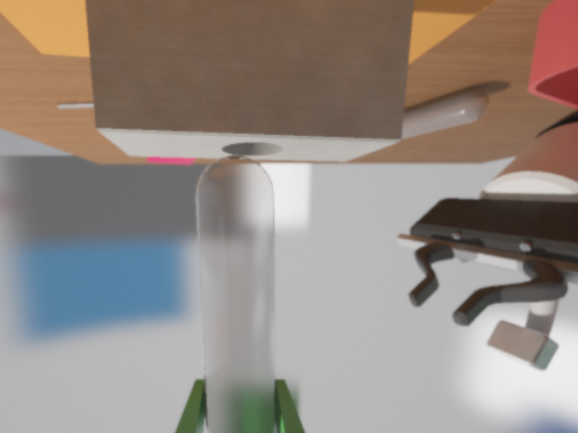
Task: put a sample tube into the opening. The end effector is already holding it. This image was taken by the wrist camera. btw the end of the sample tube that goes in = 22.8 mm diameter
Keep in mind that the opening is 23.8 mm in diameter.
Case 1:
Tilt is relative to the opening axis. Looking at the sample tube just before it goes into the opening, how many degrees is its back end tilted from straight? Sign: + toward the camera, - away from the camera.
+2°
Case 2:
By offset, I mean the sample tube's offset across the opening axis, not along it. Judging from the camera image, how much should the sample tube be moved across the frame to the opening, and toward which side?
5.9 mm toward the right
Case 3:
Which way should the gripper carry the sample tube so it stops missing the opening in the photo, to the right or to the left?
It should carry it to the right.
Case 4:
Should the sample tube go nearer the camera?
No
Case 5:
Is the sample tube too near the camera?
Yes
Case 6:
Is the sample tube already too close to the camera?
Yes
